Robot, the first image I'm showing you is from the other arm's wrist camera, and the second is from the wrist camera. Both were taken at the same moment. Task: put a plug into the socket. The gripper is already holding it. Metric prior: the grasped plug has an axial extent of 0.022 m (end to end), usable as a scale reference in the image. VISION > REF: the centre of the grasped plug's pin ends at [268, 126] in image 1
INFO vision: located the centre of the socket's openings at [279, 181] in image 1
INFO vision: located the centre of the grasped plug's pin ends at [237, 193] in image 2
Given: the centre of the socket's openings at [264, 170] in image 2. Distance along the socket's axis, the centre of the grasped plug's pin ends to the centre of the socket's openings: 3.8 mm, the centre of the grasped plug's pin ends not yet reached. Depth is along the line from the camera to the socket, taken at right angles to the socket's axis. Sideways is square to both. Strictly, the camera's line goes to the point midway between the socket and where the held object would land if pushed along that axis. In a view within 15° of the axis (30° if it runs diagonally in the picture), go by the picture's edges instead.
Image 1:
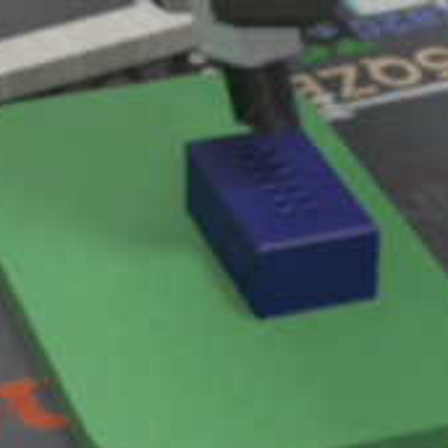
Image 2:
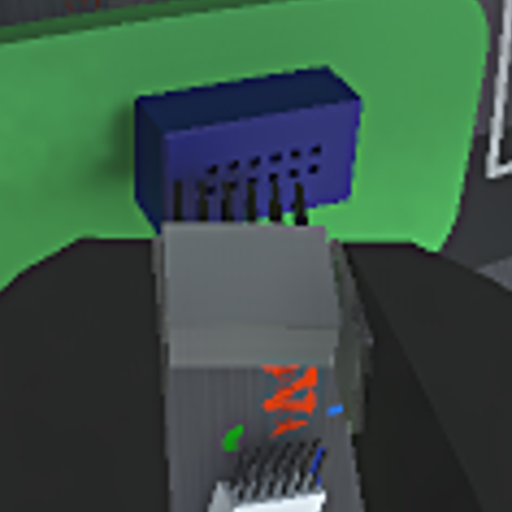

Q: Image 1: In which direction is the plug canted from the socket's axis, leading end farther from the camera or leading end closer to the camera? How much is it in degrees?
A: closer, 17°
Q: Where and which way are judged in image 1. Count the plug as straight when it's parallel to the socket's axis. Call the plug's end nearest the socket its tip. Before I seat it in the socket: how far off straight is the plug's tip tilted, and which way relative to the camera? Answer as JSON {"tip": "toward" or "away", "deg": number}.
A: {"tip": "toward", "deg": 17}
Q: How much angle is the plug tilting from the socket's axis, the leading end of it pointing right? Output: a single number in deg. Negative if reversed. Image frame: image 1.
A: +14
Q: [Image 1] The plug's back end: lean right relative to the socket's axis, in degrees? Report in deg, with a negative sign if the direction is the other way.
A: -14
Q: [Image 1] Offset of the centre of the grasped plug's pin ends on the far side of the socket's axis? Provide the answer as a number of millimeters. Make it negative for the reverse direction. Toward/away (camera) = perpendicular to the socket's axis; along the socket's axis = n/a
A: +5
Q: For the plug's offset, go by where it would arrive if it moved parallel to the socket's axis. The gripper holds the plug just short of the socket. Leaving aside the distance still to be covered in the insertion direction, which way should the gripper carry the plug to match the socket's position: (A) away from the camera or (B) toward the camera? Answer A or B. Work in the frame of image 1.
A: B
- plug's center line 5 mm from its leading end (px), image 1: [257, 80]
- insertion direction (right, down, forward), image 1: [-0.02, 0.73, 0.69]
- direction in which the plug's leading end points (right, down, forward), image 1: [0.23, 0.87, 0.44]
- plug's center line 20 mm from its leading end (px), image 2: [250, 334]
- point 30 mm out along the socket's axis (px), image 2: [403, 337]
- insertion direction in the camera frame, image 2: [-0.35, -0.60, 0.72]
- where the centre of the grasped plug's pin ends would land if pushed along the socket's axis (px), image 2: [222, 174]
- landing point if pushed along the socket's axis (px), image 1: [268, 158]
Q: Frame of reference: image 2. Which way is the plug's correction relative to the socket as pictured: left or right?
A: Right
